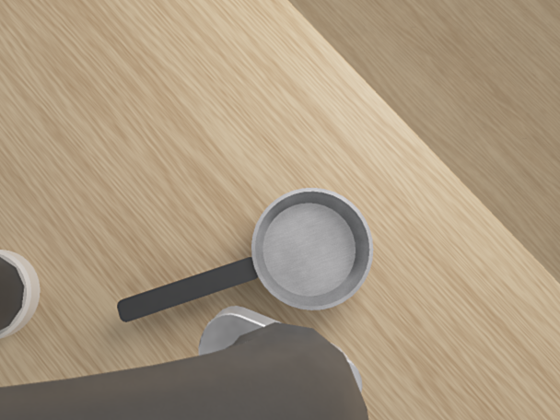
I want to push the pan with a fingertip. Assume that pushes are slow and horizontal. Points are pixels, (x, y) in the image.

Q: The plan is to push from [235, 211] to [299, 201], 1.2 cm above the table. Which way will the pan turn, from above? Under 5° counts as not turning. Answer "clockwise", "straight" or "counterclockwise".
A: clockwise
